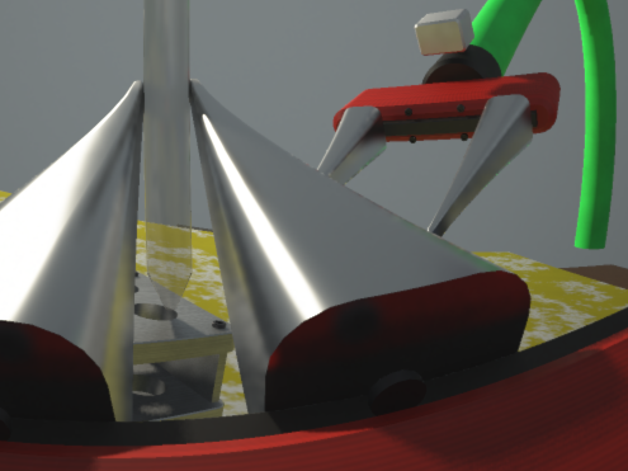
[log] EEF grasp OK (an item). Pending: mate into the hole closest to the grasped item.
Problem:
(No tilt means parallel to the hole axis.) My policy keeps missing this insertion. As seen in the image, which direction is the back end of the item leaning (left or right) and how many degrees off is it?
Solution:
Left, 9 degrees
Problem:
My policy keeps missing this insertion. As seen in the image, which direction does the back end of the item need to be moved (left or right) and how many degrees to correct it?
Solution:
Right, 9 degrees
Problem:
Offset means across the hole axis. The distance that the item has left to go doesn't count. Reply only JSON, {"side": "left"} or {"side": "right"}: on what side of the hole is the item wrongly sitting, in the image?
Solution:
{"side": "right"}
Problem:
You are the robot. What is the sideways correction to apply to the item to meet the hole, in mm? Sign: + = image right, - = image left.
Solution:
-5.1 mm
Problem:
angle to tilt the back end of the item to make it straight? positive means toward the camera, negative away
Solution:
-4°
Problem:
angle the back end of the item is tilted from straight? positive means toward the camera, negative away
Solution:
+4°
